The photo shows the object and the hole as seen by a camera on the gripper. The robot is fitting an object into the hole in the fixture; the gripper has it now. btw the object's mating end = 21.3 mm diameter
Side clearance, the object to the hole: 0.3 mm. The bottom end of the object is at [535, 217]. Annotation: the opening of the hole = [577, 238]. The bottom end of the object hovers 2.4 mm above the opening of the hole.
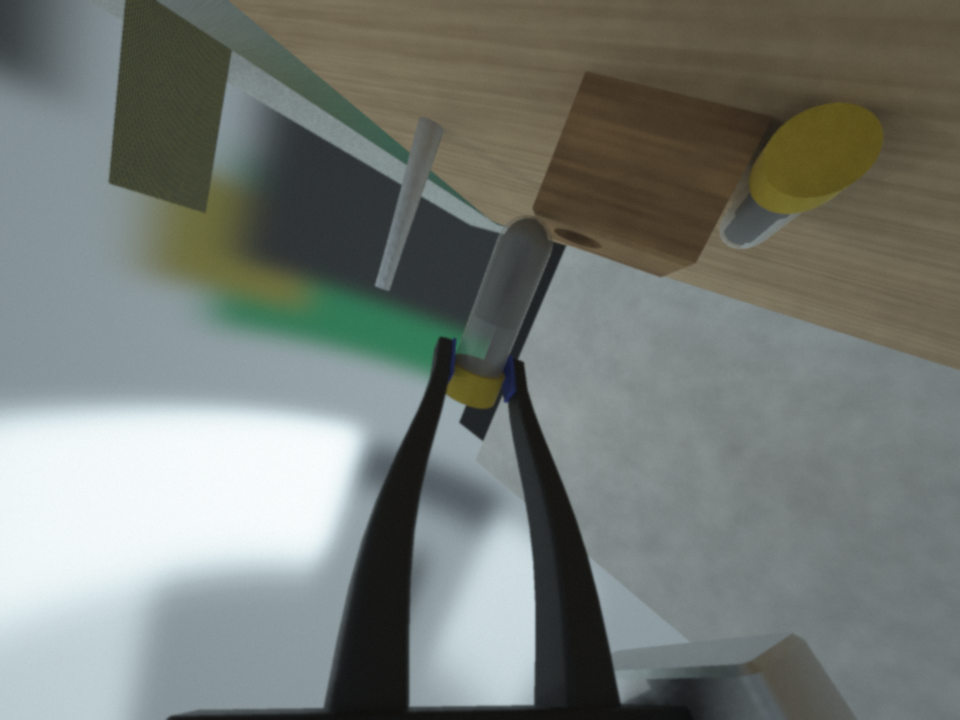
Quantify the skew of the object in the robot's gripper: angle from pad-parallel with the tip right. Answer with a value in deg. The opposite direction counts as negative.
0

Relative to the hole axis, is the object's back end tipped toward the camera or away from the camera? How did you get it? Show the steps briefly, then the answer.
If it were straight, the object would be seen about 78° from end-on
It's seen about 81° from end-on
Its back end leans 81 - 78 = 3° away from the camera, so its tip points toward the camera
=> away

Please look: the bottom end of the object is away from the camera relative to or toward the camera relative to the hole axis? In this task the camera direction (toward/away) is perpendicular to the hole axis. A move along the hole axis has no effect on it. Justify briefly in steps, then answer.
Tip at [535, 217], hole at [577, 238]
Gap along the axis ≈ 2.4 mm
Pushed straight in, it lands at [537, 211]
Its miss has a component of 11.6 px toward the camera
Scale that way ≈ 0.56 px/mm
Offset = 11.6 / 0.56 = 20.7 mm
=> toward
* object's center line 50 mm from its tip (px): [488, 337]
